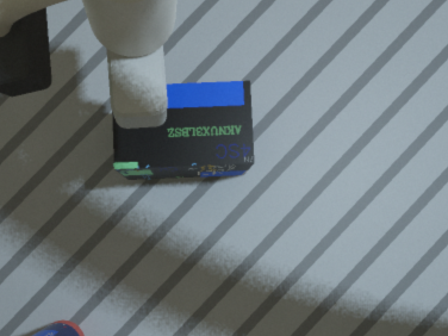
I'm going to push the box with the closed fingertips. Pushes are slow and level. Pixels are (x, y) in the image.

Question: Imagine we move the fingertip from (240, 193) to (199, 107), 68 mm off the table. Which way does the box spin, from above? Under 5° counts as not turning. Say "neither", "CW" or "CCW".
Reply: CCW
